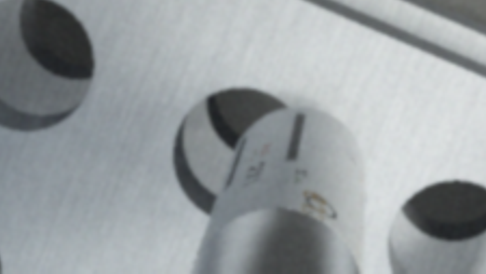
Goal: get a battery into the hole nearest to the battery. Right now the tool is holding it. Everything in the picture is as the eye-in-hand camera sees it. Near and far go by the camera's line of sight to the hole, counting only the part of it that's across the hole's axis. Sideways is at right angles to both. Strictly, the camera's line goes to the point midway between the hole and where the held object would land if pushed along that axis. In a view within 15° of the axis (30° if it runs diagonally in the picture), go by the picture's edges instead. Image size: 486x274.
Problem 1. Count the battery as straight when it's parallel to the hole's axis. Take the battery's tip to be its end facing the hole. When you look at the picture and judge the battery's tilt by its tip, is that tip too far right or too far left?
The tip is too far left.
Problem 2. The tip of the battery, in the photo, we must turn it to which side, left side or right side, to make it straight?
right
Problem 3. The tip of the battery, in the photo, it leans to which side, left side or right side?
left
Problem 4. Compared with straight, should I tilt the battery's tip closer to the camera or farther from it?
Closer to the camera.
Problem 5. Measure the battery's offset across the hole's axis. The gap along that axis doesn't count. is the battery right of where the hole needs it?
yes
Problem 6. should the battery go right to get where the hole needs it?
no
